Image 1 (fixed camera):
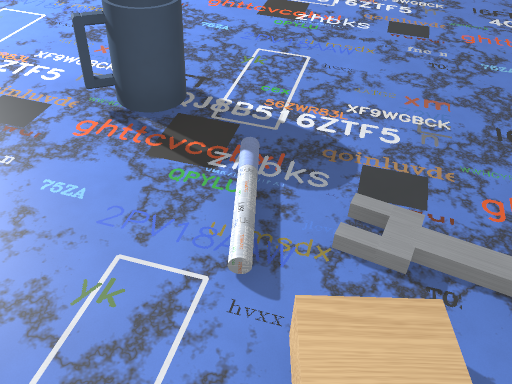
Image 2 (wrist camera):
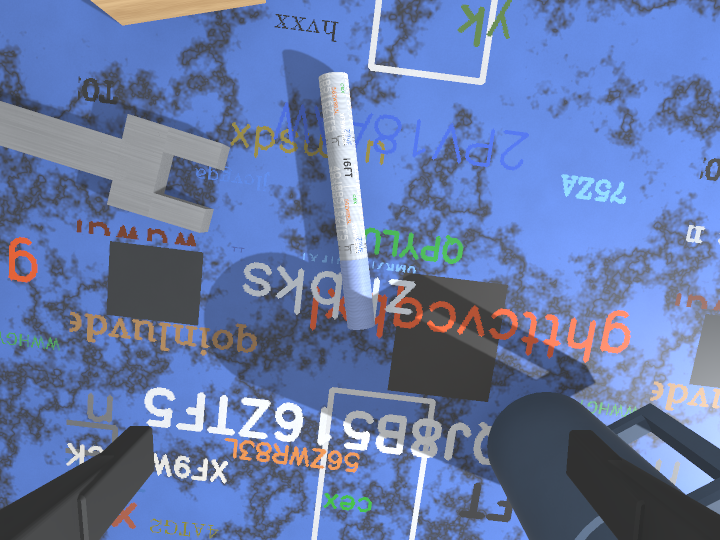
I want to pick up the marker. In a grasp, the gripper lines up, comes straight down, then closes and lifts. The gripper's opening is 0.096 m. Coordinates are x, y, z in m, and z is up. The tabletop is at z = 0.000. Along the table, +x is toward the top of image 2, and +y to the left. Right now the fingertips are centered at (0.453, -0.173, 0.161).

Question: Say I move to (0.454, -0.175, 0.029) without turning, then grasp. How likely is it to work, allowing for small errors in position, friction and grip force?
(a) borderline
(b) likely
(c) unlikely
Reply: c

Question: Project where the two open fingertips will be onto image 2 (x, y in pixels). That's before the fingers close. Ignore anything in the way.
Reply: (274, 313) and (453, 315)
